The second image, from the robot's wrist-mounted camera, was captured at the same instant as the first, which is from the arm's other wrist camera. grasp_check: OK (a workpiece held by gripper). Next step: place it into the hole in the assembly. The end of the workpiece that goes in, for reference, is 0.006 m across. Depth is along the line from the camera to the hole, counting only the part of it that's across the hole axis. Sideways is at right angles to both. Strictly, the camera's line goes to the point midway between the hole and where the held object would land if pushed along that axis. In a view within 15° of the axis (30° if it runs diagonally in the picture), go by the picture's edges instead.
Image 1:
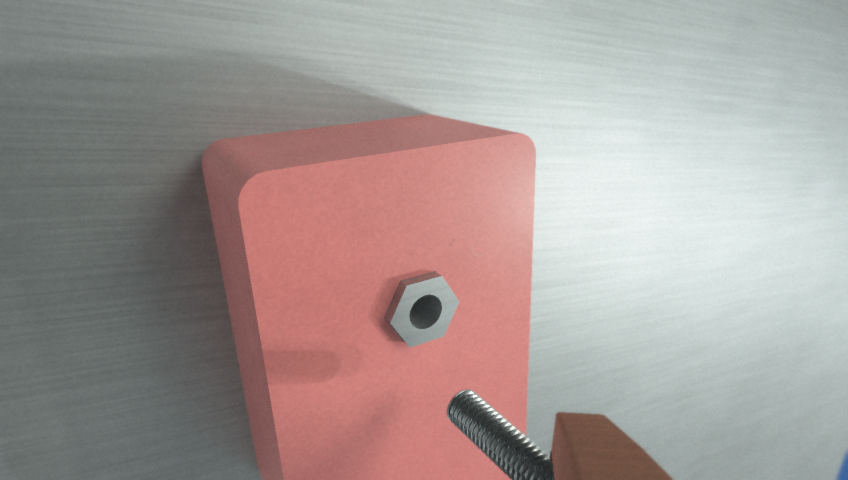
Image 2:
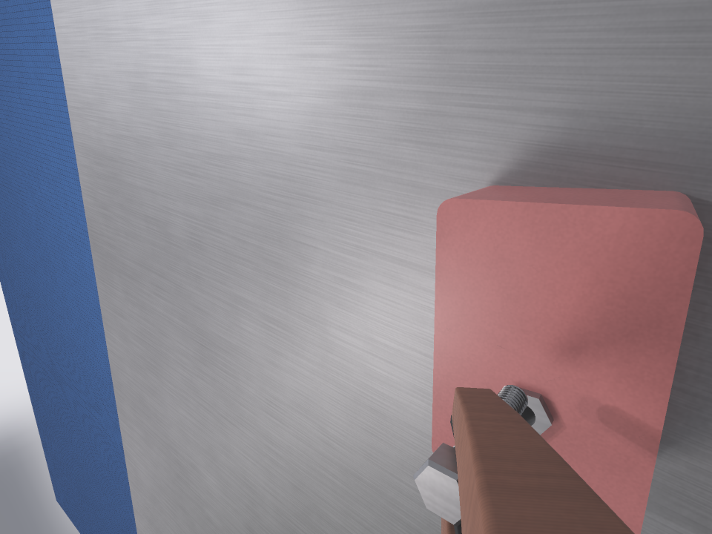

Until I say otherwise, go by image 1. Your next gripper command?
Swing the workpiece's tail end 4° toward the camera, pivoting on its leading end. Move the workpiece 7 mm up in the image and 9 mm toward the camera. Then guide it straight in.
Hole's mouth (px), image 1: [425, 312]
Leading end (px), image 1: [460, 404]
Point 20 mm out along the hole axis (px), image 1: [497, 370]
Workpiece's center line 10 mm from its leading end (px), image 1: [502, 442]
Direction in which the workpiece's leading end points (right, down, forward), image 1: [-0.55, -0.31, 0.77]
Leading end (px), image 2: [514, 397]
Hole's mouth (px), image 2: [521, 414]
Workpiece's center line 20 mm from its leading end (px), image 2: [475, 448]
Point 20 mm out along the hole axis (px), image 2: [496, 467]
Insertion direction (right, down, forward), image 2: [0.58, -0.25, 0.78]
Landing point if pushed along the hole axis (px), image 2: [527, 373]
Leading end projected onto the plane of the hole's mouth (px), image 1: [426, 371]
